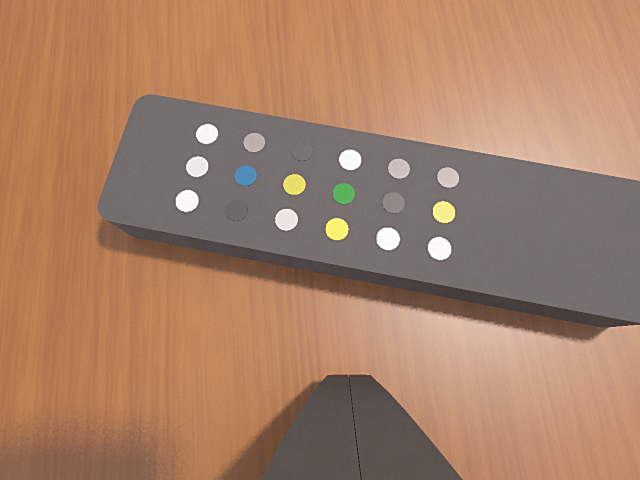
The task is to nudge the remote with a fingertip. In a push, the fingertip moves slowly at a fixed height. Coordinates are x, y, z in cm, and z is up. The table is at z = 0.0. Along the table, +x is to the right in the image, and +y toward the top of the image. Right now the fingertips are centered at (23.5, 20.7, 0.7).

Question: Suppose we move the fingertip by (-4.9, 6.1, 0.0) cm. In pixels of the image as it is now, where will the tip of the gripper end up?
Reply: (204, 193)

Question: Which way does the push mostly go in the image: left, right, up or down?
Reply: up

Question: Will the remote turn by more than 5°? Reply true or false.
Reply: true
